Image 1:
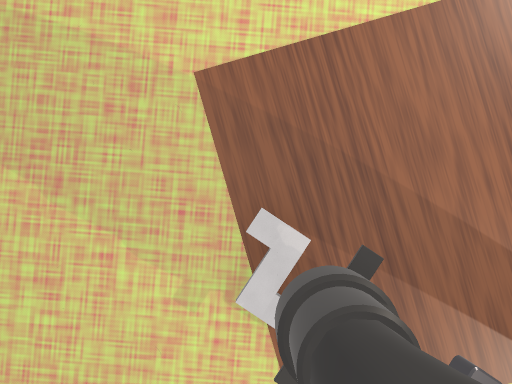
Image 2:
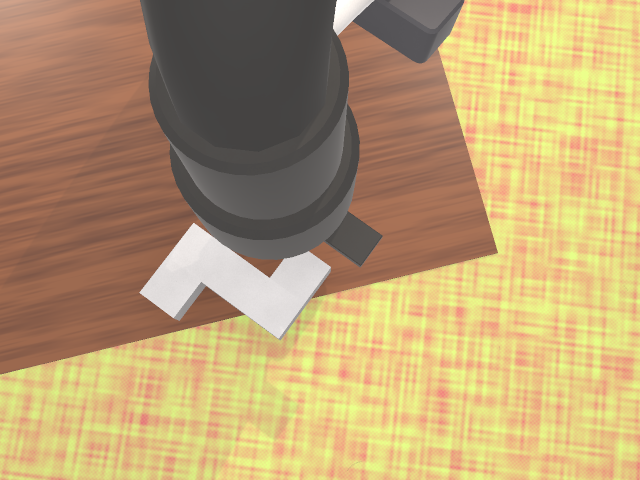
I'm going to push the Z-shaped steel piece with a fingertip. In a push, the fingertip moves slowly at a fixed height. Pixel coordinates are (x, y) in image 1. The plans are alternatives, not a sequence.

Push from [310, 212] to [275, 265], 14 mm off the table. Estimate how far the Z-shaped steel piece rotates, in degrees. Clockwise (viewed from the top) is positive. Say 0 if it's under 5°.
0

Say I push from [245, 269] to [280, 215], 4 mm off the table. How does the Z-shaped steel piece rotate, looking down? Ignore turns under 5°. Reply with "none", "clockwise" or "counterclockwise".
clockwise

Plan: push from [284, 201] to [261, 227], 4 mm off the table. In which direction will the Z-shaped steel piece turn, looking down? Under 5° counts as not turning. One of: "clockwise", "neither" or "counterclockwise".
counterclockwise
